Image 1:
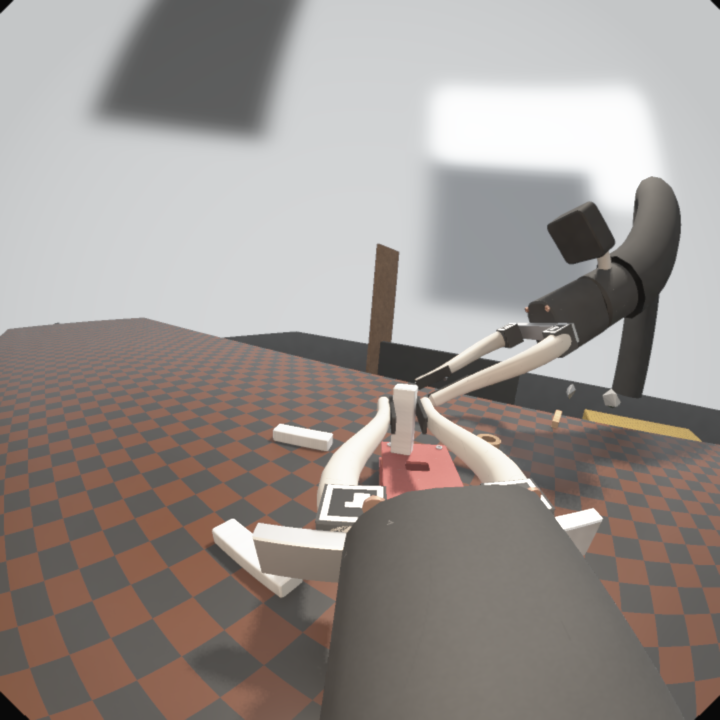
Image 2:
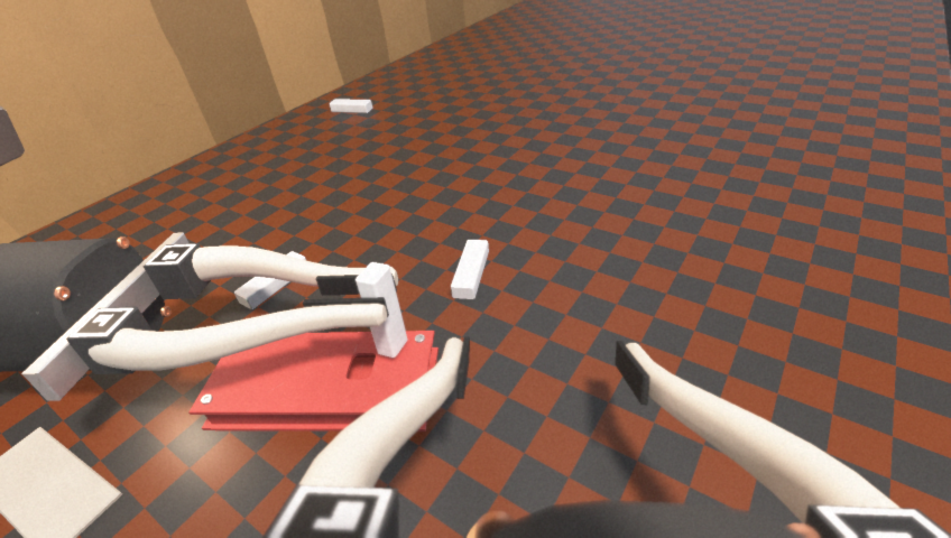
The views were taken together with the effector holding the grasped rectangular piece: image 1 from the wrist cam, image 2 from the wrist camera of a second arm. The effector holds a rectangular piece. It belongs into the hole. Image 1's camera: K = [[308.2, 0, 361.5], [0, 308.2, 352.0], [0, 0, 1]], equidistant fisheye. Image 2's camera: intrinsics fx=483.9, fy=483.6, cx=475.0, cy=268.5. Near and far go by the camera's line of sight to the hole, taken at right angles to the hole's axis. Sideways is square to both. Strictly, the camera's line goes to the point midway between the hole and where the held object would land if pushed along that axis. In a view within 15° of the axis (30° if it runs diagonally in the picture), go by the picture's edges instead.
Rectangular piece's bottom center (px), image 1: [401, 451]
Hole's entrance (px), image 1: [417, 466]
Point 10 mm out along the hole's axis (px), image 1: [420, 450]
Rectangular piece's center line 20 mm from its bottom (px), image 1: [403, 420]
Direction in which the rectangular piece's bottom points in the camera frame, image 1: [-0.02, 0.98, 0.18]
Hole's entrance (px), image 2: [361, 365]
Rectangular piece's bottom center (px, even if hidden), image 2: [393, 346]
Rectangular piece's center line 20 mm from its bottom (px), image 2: [383, 311]
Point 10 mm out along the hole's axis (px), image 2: [354, 350]
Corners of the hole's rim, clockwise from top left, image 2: [353, 353], [376, 353], [369, 379], [344, 379]
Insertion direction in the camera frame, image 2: [0.10, 0.77, 0.64]
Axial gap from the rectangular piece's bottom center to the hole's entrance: 2.3 mm
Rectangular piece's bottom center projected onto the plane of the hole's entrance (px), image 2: [394, 350]
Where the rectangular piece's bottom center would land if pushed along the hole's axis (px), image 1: [401, 454]
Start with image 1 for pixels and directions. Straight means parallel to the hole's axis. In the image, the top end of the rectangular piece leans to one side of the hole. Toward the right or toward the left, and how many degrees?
Toward the left, 4°
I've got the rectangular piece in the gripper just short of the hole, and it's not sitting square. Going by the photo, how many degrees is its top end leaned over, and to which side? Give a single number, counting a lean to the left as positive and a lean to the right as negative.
4°
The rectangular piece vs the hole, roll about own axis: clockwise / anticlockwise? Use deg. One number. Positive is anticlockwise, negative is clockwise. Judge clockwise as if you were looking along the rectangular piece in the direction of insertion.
-18
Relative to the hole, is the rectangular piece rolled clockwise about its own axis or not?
Yes
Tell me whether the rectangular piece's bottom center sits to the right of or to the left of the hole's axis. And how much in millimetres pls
10.3 mm left
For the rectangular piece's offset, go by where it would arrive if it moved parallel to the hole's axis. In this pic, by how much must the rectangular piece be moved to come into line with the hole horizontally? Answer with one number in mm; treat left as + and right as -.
-10.3 mm
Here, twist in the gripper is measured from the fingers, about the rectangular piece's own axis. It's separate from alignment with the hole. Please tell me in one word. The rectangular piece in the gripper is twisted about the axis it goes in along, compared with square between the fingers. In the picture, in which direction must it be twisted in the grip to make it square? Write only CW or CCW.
CCW
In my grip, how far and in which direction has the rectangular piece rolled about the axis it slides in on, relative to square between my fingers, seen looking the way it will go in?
18° clockwise
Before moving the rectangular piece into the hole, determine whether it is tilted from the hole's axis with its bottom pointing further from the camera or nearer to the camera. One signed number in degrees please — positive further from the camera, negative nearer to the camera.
1
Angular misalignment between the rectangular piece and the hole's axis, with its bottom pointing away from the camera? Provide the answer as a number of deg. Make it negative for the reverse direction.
1
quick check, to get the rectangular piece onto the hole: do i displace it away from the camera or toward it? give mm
toward the camera, 11.0 mm
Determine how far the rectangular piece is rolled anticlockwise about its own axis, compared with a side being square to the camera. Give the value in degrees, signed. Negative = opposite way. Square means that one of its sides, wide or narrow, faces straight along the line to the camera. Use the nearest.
-12
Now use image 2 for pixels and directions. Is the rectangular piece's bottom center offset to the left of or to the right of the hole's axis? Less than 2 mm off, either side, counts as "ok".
Right
